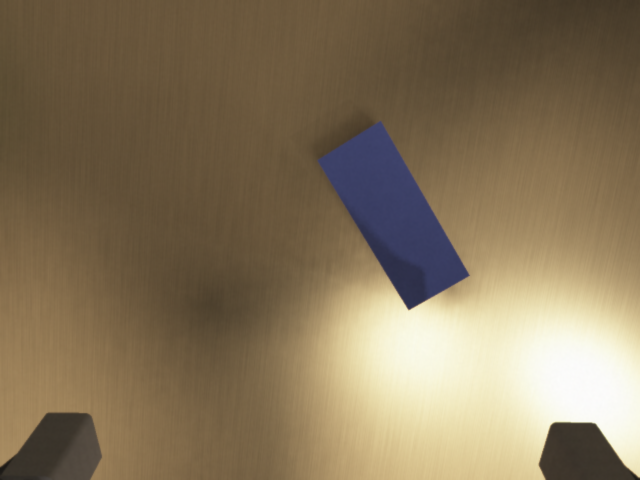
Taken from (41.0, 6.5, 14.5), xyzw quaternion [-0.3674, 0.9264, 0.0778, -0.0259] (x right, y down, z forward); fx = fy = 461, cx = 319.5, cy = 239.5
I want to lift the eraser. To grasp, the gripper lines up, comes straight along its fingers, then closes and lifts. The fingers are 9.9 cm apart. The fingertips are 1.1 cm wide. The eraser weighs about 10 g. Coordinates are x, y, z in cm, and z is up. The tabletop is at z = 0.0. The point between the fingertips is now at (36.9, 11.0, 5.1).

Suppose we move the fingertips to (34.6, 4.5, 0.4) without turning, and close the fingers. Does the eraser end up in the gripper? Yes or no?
No

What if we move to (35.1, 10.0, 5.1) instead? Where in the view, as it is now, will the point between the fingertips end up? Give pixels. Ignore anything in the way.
(410, 460)
